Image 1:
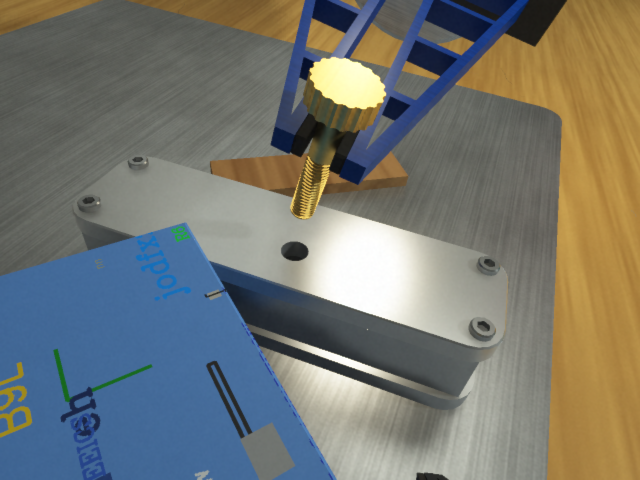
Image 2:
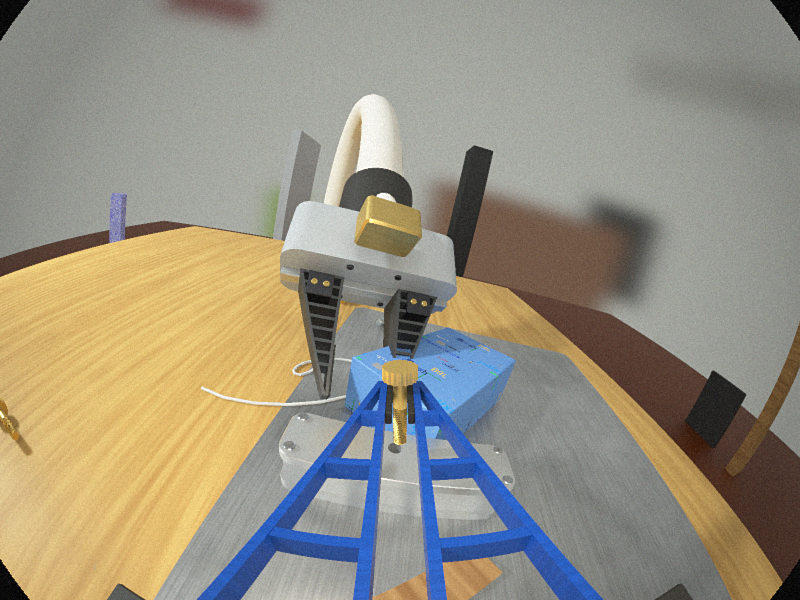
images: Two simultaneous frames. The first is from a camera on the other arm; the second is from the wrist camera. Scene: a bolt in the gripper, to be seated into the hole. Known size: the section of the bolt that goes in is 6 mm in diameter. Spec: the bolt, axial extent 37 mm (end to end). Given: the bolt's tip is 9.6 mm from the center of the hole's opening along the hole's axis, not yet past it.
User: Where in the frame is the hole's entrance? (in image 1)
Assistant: [294, 251]

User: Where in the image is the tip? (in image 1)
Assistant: [301, 210]

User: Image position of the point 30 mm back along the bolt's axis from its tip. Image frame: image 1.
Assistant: [336, 113]

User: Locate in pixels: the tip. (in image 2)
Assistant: [399, 441]

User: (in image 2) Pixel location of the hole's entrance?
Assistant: [395, 448]

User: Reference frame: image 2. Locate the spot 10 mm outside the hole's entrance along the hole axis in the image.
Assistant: [399, 433]

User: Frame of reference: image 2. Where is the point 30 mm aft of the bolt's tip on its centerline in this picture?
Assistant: [399, 382]

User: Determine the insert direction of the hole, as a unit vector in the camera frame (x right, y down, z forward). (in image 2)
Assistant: [-0.21, 0.93, 0.30]

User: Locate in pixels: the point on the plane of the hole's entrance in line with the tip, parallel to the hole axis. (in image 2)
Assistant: [395, 454]

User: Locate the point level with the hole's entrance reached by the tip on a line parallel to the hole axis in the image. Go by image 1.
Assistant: [299, 239]

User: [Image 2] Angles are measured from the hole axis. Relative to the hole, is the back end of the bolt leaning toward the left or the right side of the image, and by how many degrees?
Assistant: Toward the left side, 13 degrees

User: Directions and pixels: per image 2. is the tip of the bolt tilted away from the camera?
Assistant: no

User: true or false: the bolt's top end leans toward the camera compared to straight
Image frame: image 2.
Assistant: false

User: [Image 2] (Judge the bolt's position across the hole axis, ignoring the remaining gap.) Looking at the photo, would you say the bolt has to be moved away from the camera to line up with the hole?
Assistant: Yes

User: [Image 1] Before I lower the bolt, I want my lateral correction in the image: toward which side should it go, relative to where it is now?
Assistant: The left.
